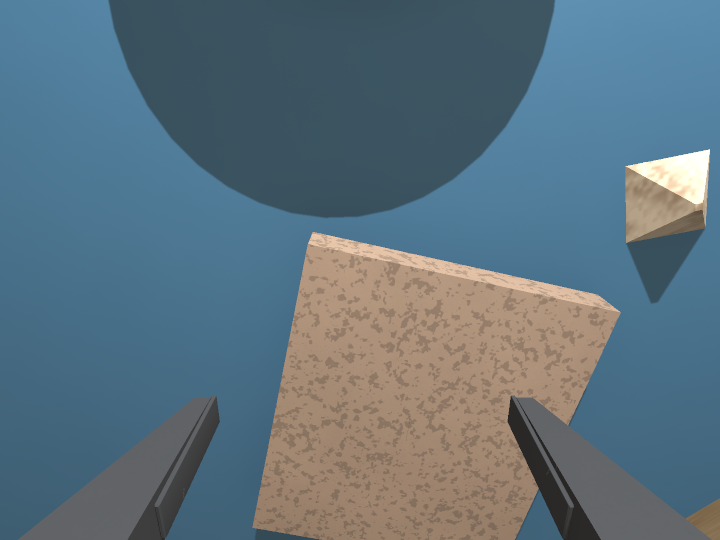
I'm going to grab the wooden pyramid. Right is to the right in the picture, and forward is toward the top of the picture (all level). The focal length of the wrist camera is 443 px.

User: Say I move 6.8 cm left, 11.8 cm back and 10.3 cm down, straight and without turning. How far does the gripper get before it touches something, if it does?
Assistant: All the way

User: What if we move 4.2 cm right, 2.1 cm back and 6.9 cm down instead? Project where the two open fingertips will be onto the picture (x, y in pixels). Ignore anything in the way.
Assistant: (382, 344) and (554, 344)

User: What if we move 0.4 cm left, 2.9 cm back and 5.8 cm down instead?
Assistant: (262, 376) and (440, 376)
